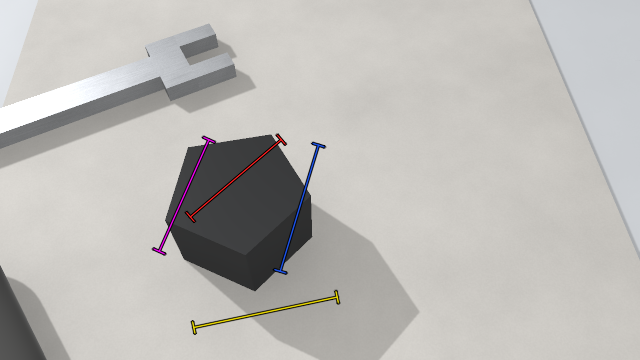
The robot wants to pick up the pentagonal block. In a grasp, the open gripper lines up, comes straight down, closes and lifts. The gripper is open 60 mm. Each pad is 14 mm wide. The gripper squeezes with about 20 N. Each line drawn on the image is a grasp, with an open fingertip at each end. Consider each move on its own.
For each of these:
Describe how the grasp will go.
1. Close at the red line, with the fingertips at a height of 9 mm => A finger hits the pentagonal block on the way in.
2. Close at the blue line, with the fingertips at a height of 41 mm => The fingers miss it, and close on air.
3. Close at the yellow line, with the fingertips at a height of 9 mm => The fingers miss it, and close on air.
